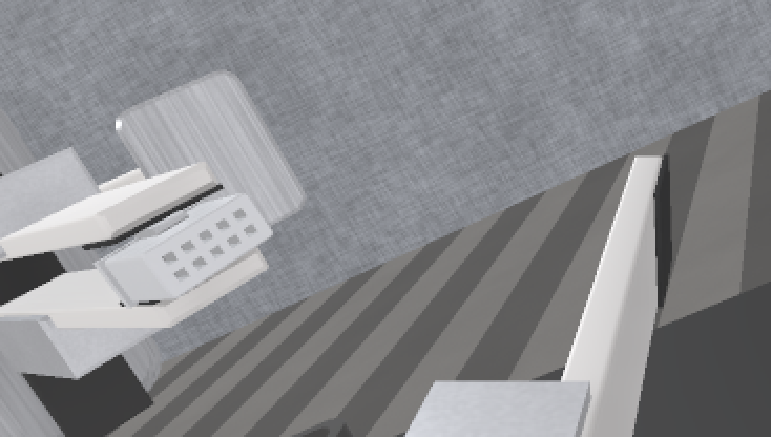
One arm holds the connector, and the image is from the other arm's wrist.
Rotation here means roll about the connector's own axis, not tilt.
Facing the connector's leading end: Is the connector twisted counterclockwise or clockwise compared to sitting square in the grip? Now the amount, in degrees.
3° counterclockwise

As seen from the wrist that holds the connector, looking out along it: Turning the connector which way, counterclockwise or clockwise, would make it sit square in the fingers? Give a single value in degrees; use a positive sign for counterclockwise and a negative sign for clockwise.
3
